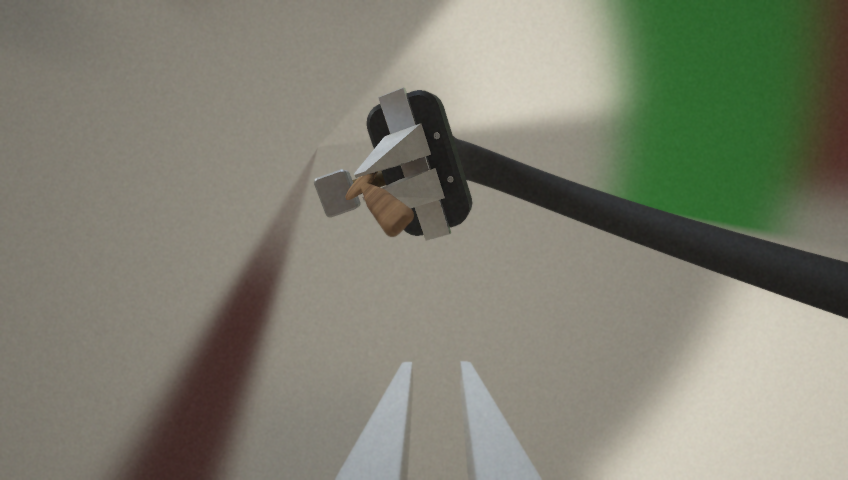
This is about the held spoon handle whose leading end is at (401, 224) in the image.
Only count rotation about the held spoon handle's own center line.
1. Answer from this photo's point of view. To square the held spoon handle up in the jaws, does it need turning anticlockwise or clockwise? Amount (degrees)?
clockwise, 27°
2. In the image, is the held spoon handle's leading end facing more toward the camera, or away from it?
toward
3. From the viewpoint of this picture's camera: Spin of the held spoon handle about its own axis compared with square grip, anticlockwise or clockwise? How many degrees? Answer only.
anticlockwise, 27°
